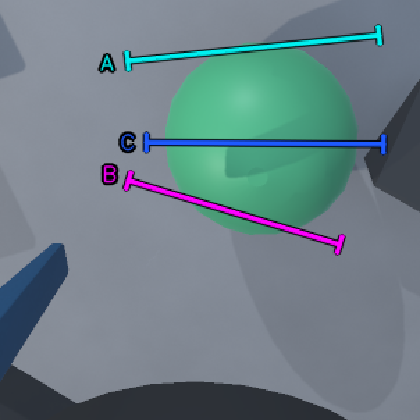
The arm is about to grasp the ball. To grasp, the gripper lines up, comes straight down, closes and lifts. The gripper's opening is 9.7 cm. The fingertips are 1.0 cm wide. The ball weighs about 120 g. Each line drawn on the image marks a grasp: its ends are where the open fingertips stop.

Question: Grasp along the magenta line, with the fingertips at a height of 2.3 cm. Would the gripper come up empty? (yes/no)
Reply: yes
